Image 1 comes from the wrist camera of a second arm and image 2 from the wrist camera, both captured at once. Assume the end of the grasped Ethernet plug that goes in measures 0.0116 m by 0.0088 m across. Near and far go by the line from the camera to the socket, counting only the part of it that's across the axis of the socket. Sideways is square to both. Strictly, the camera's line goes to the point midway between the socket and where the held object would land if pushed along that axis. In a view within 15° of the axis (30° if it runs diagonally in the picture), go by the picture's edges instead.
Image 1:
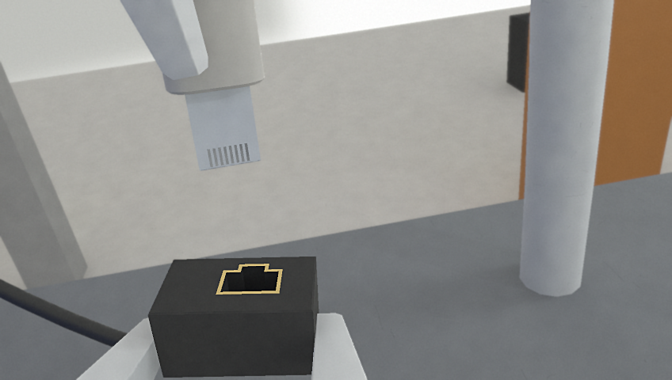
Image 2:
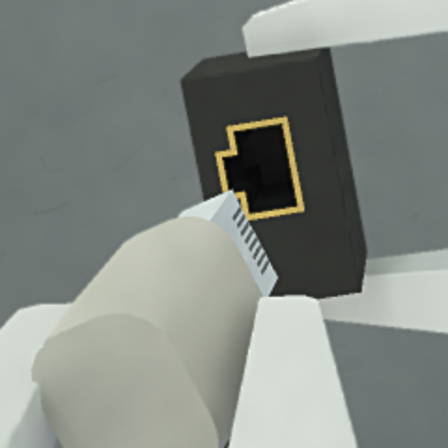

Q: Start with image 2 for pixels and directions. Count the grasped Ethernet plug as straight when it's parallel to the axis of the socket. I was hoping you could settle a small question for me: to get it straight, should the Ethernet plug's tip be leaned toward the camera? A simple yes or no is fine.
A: No

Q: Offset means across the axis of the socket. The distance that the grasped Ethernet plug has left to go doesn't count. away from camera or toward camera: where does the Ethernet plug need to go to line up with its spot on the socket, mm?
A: toward camera, 1 mm

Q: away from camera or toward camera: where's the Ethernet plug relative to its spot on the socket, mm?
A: away from camera, 1 mm

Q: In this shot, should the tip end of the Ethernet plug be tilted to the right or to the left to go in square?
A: It should be tilted to the left.

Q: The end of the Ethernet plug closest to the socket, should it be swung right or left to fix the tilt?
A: It should be swung left.

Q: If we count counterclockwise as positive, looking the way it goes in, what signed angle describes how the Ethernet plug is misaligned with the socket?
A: 16.0°
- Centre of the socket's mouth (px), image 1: (250, 281)
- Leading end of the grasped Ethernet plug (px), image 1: (229, 161)
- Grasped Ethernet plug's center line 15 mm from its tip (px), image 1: (215, 84)
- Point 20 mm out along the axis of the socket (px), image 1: (240, 202)
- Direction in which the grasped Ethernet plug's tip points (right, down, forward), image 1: [0.09, 0.92, 0.37]
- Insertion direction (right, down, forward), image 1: [0.02, 0.88, 0.47]
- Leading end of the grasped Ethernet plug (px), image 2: (230, 243)
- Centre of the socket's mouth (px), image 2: (265, 168)
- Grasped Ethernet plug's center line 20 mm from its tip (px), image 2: (180, 321)
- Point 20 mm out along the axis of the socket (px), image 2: (244, 209)
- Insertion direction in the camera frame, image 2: [0.04, -0.11, 0.99]
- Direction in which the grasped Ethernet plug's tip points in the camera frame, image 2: [0.13, -0.19, 0.97]
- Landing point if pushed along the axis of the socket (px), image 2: (263, 178)
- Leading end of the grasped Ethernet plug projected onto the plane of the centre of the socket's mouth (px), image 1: (244, 280)

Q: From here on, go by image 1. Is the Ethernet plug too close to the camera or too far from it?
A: Too far

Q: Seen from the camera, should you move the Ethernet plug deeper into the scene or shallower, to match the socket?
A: Shallower
